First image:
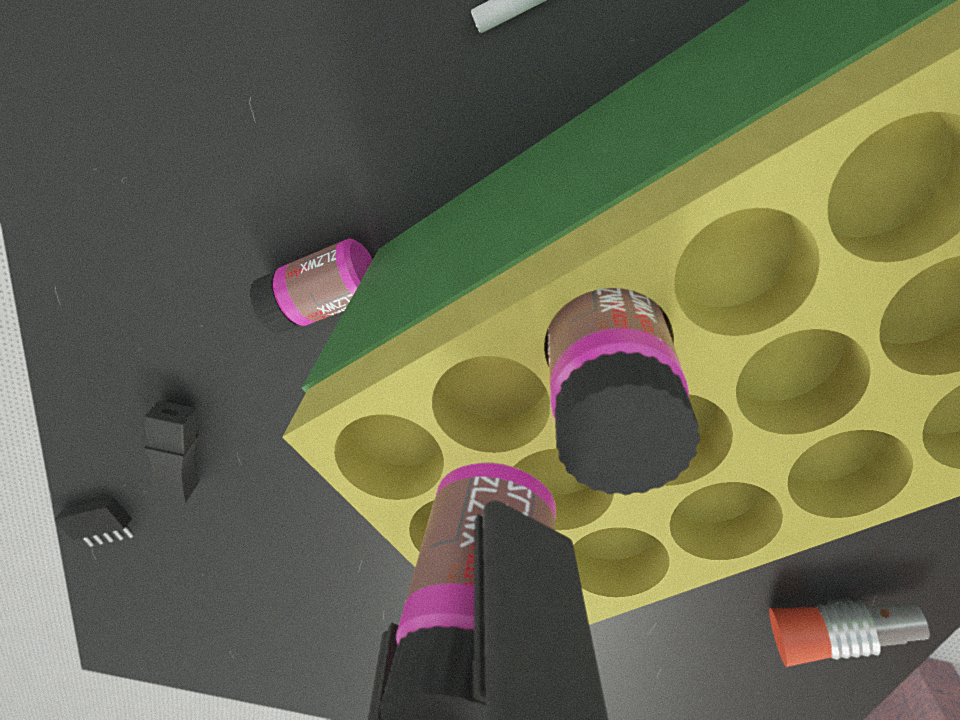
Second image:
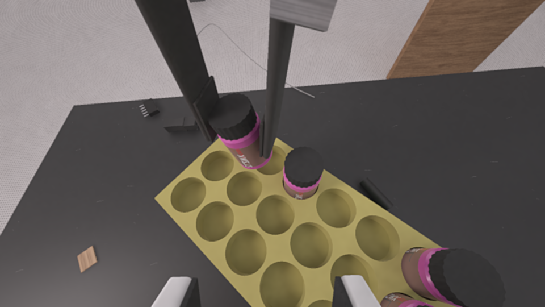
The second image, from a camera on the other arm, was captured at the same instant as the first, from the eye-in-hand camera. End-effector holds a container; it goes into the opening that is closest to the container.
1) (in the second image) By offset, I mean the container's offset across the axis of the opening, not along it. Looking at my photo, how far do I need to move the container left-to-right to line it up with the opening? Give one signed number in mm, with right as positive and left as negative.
+11 mm
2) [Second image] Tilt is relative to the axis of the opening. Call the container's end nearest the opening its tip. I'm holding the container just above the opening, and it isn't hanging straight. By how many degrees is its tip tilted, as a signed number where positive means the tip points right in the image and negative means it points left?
9°
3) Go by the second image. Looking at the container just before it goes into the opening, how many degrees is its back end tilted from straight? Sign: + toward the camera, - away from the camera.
-5°
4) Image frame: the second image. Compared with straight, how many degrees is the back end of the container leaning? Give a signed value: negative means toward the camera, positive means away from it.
+5°
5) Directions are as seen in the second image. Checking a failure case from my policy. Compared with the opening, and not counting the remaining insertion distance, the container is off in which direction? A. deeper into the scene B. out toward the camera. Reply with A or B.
B
